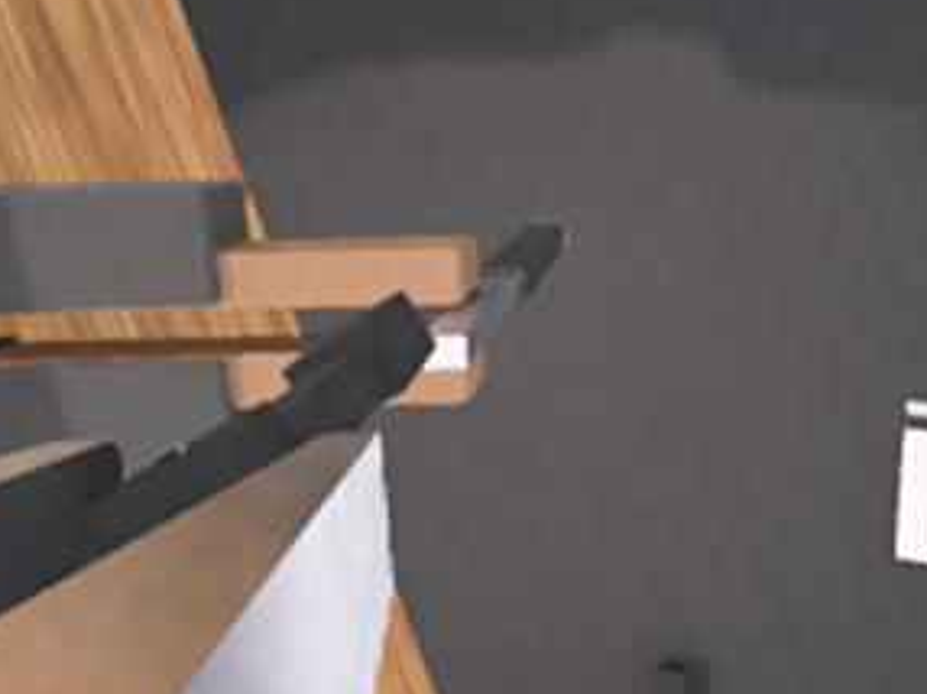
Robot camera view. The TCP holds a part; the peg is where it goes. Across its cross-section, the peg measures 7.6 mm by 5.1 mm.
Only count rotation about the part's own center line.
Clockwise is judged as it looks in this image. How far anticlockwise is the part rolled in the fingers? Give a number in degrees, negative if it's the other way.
28

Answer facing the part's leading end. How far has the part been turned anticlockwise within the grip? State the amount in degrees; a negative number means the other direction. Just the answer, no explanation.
-28

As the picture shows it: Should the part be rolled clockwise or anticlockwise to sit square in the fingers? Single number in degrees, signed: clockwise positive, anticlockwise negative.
28
